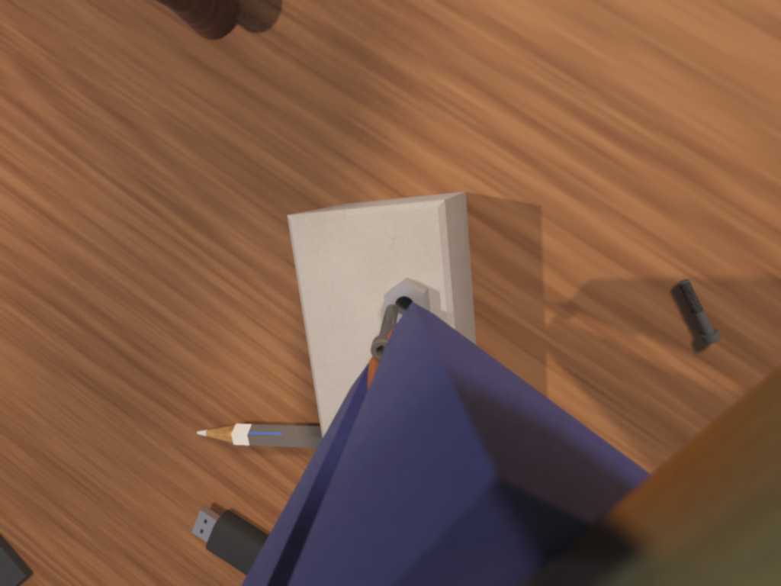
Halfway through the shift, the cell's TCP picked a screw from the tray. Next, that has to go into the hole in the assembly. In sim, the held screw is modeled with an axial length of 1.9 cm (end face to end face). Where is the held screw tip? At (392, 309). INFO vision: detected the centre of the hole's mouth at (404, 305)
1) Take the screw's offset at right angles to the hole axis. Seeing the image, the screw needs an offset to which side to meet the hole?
The right
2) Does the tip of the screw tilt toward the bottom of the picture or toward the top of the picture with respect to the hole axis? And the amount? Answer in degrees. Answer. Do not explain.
up, 7 deg
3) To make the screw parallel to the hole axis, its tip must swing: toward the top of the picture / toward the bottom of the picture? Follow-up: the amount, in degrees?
down, 7 deg
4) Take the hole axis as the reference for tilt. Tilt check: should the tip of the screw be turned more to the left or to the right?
right
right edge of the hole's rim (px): (414, 306)
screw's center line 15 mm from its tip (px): (384, 341)
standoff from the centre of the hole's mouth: 2.7 mm
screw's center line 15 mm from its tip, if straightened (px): (371, 331)
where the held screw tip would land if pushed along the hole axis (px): (395, 306)
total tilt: 12 deg
